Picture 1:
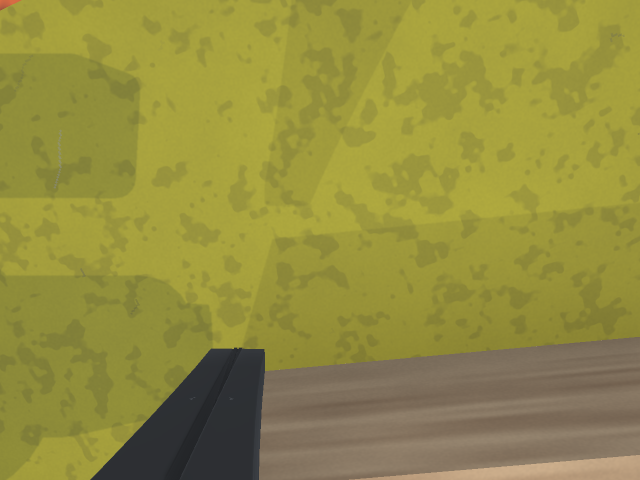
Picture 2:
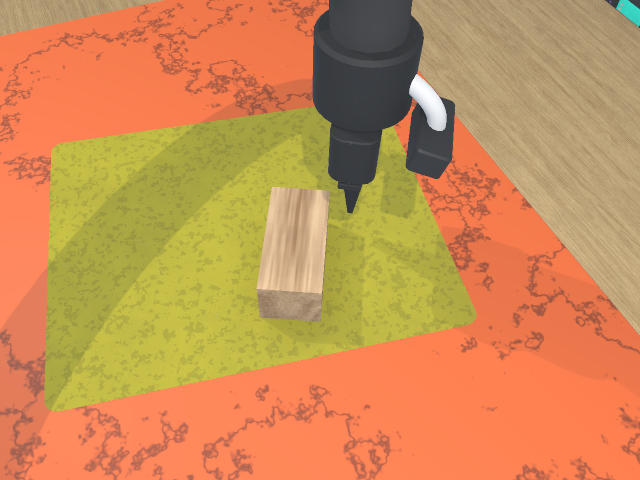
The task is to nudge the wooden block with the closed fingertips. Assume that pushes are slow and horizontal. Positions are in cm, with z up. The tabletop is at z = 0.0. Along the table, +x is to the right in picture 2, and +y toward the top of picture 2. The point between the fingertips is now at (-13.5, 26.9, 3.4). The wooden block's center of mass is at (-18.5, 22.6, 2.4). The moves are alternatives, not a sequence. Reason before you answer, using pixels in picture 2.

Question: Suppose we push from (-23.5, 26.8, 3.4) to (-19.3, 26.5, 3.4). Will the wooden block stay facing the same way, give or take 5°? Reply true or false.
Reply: Center of mass: (295, 252)
Path: (243, 208) to (288, 211)
Looking along the push, its line passes 3.8 cm left of the center of mass.
Pushing on the left turns it clockwise.
Answer: false

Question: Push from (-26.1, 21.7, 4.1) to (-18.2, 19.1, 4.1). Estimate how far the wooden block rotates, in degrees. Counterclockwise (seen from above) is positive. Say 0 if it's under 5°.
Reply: Center of mass: (295, 252)
Path: (207, 249) to (298, 275)
Looking along the push, its line passes 3.3 cm right of the center of mass.
Pushing on the right turns it counterclockwise.
Answer: 30

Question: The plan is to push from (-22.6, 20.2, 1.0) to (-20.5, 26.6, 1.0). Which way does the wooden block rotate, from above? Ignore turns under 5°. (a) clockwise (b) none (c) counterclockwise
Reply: Center of mass: (295, 252)
Path: (249, 282) to (276, 226)
Looking along the push, its line passes 3.1 cm left of the center of mass.
Pushing on the left turns it clockwise.
Answer: a

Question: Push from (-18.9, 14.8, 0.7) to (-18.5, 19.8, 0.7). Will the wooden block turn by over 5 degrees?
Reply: Center of mass: (295, 252)
Path: (289, 339) to (294, 289)
Looking along the push, its line passes 0.2 cm right of the center of mass.
That leaves almost no lever to turn it.
Answer: No.

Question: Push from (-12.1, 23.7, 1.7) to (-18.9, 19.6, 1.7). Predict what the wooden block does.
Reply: Center of mass: (295, 252)
Path: (366, 248) to (290, 285)
Looking along the push, its line passes 2.4 cm left of the center of mass.
Pushing on the left turns it clockwise.
Answer: It slides, and turns clockwise by about 30° (seen from above).

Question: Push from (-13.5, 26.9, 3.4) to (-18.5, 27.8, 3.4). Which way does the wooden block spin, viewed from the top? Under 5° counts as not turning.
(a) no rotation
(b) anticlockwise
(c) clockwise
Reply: Center of mass: (295, 252)
Path: (350, 209) to (296, 201)
Looking along the push, its line passes 5.1 cm right of the center of mass.
Pushing on the right turns it counterclockwise.
Answer: b
